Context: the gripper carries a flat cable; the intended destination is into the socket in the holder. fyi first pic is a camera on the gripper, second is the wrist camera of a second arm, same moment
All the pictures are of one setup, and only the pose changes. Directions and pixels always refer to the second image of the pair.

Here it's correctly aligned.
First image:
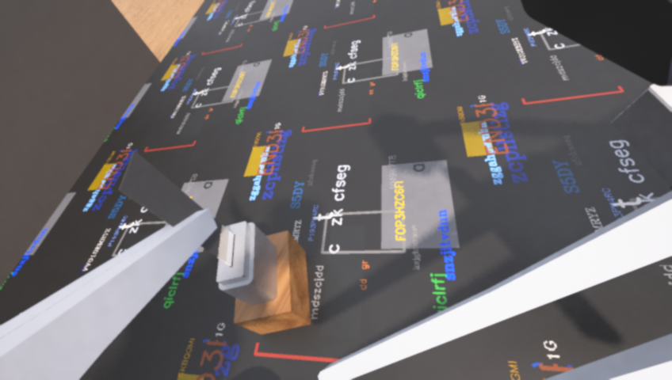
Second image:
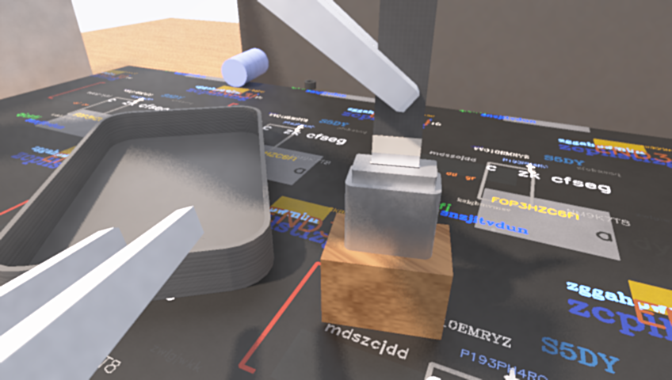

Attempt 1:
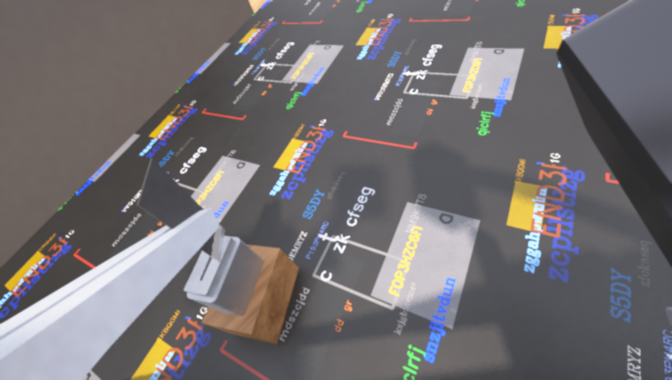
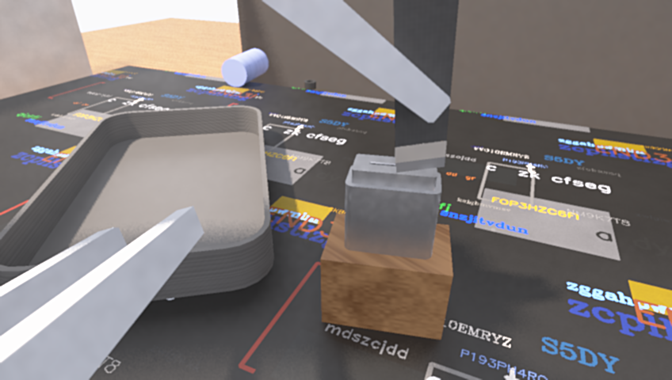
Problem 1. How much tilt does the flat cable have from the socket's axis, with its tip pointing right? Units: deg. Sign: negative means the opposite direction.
4
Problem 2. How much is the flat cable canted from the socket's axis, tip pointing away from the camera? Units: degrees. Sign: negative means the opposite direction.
13
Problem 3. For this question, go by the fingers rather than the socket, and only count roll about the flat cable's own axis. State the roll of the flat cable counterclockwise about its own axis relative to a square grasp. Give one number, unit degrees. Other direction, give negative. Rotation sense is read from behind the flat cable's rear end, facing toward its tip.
-7
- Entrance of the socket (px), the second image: (394, 165)
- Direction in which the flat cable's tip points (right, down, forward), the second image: [0.10, 0.74, 0.66]

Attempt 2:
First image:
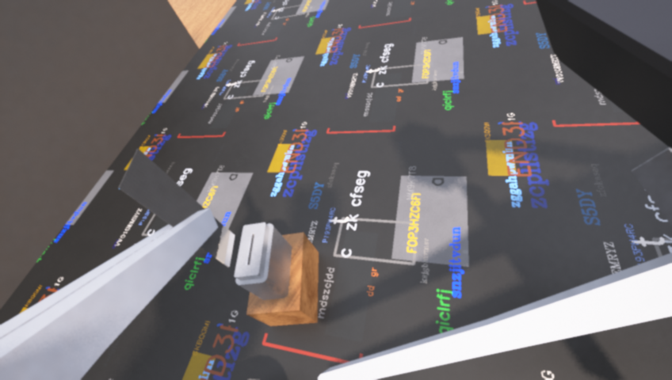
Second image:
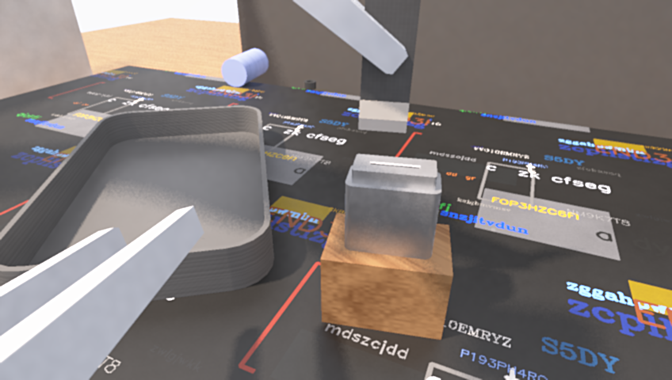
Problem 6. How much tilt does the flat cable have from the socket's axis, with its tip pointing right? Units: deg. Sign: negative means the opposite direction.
-1
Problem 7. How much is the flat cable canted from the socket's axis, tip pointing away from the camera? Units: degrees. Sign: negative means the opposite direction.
0
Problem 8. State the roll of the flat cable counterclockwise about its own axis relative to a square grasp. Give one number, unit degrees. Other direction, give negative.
-4
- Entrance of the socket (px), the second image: (394, 165)
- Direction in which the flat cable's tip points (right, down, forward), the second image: [-0.02, 0.86, 0.50]

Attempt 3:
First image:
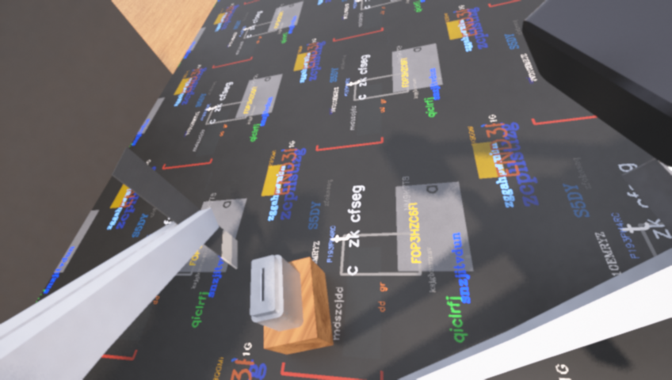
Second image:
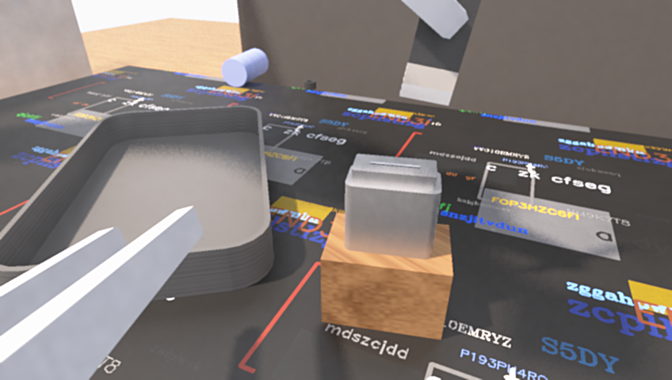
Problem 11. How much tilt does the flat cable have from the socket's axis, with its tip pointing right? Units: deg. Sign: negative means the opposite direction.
-10
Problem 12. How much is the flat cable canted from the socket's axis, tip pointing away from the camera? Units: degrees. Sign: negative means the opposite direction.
-6
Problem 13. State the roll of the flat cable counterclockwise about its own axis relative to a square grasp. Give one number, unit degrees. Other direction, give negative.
10
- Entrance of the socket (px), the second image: (394, 165)
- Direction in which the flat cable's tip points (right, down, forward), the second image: [-0.19, 0.89, 0.42]

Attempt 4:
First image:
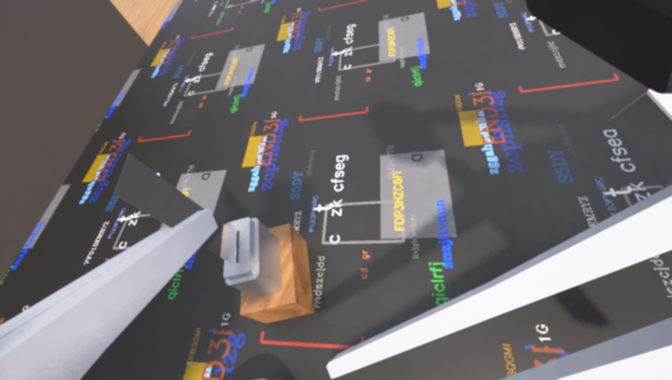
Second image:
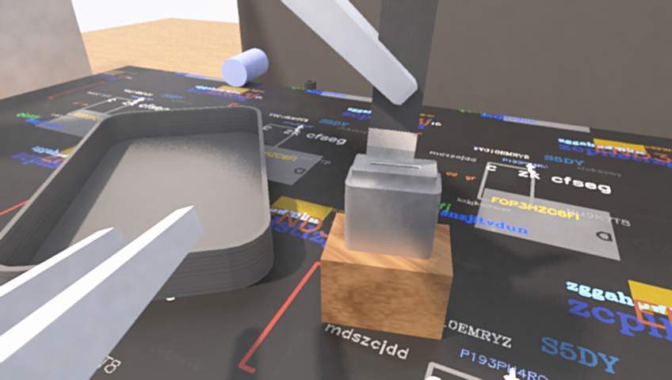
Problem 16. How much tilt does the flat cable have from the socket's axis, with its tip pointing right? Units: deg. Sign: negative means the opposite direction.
-3
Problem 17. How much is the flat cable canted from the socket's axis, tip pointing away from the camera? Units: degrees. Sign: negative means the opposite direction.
-3
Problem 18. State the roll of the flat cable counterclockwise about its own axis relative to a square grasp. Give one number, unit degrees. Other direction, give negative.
0
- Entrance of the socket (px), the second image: (394, 165)
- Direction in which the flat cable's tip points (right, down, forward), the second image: [-0.06, 0.89, 0.46]
